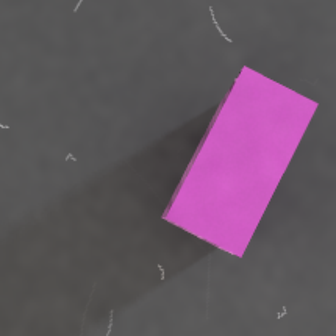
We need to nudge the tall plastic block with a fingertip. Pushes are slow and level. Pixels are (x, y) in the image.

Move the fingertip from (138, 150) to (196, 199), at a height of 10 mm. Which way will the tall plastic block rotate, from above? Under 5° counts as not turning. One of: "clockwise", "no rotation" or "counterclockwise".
counterclockwise
